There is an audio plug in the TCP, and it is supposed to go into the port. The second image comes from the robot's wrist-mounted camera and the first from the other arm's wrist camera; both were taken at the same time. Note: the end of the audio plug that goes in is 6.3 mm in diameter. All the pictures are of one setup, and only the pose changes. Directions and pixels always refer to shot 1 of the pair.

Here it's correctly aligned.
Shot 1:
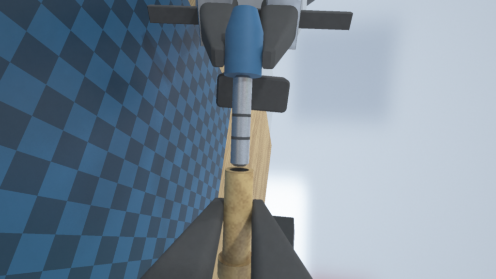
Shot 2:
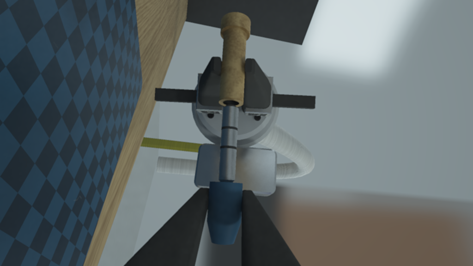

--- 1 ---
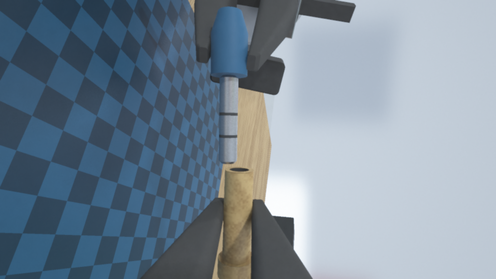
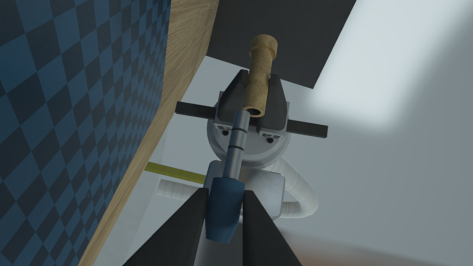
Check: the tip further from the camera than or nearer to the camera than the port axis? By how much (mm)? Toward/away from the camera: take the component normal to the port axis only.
further, 2.4 mm

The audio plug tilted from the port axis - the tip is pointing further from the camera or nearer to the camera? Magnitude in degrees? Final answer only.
0°

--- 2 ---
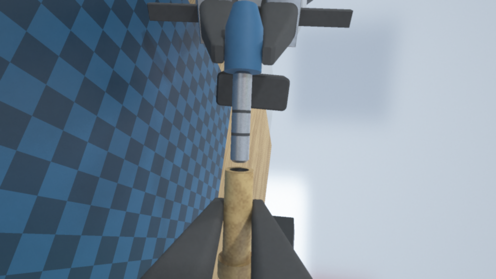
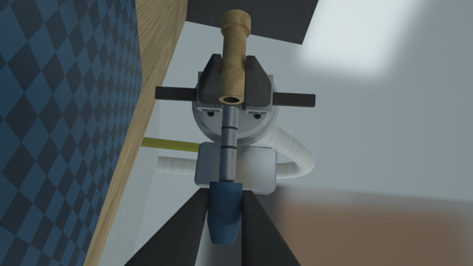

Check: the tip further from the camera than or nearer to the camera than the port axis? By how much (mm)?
nearer, 0.1 mm

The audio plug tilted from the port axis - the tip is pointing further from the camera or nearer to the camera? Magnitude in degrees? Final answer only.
0°

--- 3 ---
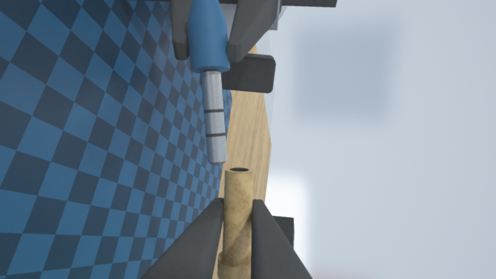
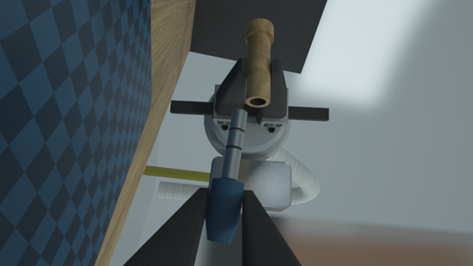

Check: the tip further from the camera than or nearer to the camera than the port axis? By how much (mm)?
nearer, 3.1 mm

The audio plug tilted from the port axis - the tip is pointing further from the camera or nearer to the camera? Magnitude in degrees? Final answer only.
nearer, 1°

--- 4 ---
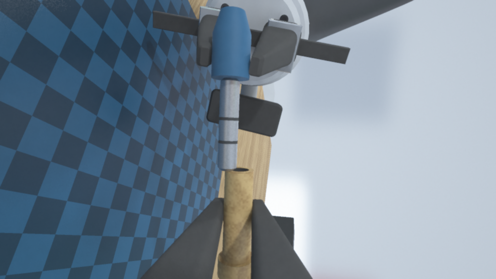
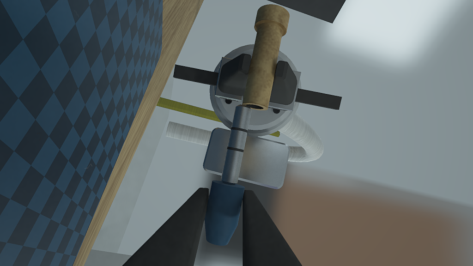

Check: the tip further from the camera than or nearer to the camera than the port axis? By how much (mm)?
nearer, 1.7 mm

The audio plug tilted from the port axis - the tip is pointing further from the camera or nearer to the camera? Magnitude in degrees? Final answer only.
0°

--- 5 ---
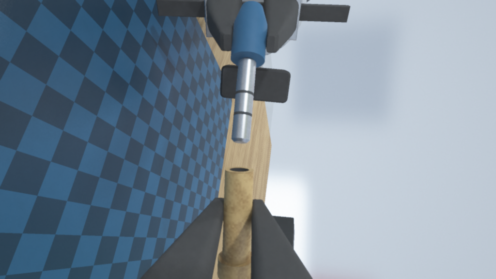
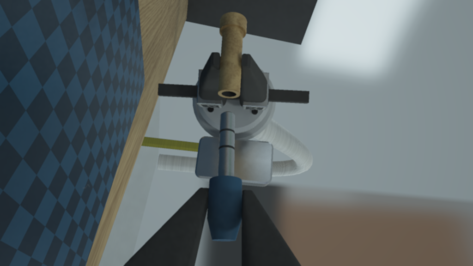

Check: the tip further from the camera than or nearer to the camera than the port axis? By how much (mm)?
0.0 mm

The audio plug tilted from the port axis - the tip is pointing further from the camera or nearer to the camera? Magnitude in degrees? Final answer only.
nearer, 15°
